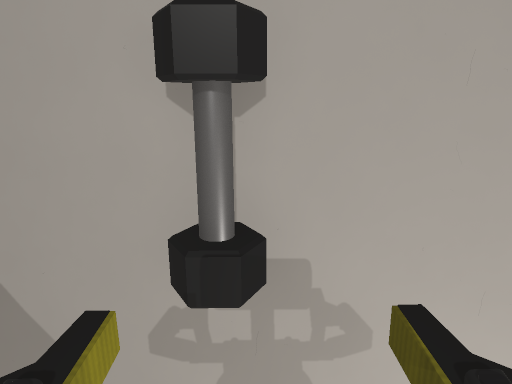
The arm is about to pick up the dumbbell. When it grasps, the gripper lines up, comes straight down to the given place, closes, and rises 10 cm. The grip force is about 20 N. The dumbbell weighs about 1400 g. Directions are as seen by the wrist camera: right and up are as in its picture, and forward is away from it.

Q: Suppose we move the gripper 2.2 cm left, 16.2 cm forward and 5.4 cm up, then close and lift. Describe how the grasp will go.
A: It's held firmly, and lifts cleanly.
